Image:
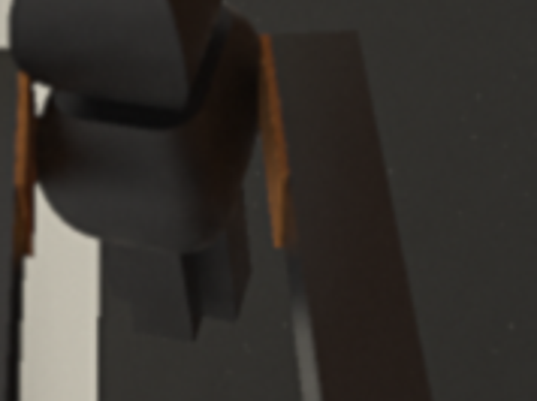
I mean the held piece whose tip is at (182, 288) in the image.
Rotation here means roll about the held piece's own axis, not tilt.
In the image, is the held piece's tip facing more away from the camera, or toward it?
away

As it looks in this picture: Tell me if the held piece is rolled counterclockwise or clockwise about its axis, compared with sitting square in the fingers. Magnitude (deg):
clockwise, 19 degrees

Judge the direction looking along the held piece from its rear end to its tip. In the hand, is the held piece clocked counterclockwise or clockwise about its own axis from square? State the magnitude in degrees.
clockwise, 19 degrees
